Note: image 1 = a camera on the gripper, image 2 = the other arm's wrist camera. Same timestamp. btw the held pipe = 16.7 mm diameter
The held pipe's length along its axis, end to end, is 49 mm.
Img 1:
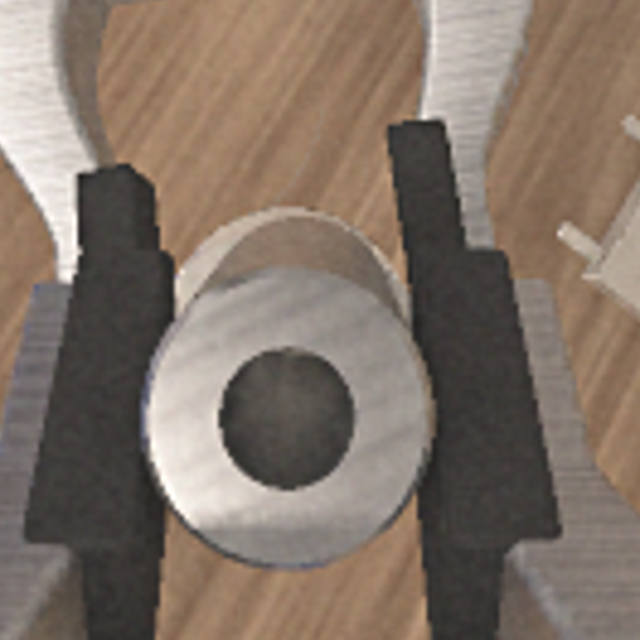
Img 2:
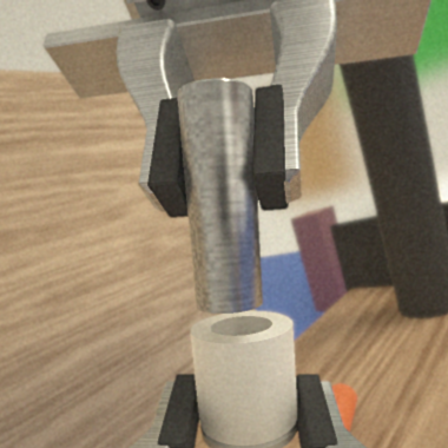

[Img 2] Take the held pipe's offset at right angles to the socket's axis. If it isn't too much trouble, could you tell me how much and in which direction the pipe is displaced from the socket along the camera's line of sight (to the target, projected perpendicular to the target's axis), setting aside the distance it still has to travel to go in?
7 mm toward the camera
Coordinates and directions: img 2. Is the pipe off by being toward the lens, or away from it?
Toward the lens, 7 mm.
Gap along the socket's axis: 8 mm
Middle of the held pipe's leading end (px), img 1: (300, 311)
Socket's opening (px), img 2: (241, 325)
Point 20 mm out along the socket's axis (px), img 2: (235, 252)
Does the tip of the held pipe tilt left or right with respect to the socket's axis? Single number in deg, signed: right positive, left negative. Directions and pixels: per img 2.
-0.9
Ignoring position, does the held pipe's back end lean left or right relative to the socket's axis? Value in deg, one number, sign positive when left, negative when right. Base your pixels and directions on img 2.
-0.9
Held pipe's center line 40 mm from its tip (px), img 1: (290, 390)
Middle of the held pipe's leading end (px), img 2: (229, 303)
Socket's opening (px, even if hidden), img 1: (286, 379)
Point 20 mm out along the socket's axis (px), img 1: (285, 424)
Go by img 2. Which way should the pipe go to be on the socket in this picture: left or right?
right
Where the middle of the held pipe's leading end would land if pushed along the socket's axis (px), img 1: (299, 300)
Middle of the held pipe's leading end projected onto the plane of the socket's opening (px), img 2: (232, 334)
